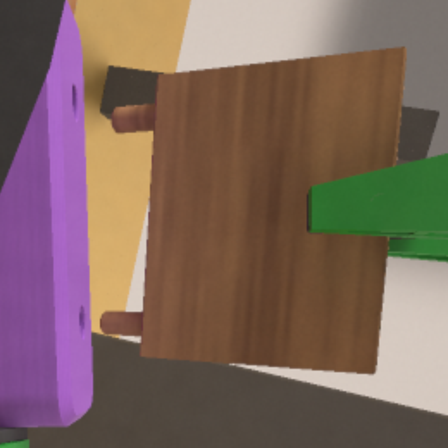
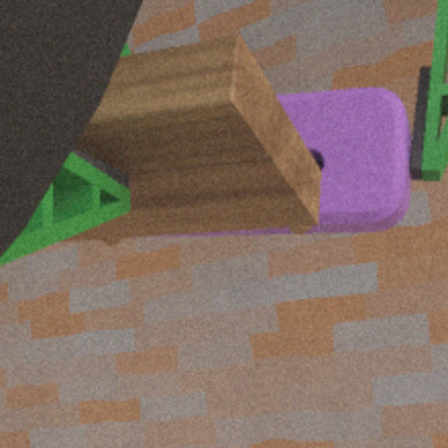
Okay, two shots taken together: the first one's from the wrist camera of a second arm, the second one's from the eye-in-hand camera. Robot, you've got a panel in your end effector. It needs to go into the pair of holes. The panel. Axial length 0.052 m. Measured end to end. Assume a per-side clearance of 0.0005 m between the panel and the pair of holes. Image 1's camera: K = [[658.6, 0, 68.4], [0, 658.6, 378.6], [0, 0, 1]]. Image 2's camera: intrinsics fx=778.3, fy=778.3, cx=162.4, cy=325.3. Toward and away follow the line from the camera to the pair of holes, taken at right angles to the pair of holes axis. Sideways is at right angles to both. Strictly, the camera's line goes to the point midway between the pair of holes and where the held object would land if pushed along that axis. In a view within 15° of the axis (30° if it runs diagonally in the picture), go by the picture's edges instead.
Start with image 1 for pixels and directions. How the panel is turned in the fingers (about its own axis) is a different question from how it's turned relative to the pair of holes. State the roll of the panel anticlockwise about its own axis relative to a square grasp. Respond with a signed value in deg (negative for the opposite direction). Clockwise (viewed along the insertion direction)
1
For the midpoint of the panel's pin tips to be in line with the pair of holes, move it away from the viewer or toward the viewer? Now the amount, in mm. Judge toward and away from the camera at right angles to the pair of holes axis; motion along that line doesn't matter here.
toward, 12.7 mm
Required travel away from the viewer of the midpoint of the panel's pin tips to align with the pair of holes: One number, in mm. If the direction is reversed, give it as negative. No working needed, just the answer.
-12.7
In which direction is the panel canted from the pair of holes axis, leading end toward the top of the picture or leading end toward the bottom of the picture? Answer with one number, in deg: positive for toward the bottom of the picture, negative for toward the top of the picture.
-3
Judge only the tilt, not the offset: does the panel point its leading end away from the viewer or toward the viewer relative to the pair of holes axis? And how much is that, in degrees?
away, 15°
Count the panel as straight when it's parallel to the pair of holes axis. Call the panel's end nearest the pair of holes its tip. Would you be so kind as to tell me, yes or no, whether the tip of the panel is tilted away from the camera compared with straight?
Yes
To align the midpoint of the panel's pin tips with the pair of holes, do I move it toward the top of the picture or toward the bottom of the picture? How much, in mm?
up, 2.2 mm
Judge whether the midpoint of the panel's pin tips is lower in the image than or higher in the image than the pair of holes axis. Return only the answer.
lower
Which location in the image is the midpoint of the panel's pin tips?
(108, 223)
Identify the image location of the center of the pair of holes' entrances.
(79, 213)
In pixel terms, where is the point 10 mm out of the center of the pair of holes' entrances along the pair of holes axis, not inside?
(132, 209)
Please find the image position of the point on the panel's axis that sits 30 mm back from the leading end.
(258, 221)
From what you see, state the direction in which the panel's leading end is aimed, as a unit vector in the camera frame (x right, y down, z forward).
[-0.90, -0.09, 0.43]
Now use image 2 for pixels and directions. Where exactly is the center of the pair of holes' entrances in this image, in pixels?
(209, 169)
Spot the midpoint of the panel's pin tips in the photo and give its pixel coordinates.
(202, 230)
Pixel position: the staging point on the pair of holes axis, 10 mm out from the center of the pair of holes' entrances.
(193, 159)
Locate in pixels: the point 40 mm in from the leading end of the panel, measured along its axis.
(103, 136)
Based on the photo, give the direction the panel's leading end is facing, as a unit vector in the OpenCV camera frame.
[0.43, 0.26, 0.86]
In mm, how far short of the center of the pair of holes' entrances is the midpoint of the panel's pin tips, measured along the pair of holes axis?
3.8 mm
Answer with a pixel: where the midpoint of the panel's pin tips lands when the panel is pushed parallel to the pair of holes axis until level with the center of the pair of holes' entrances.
(208, 232)
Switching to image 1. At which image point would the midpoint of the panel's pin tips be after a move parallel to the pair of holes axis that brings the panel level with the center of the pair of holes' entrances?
(90, 224)
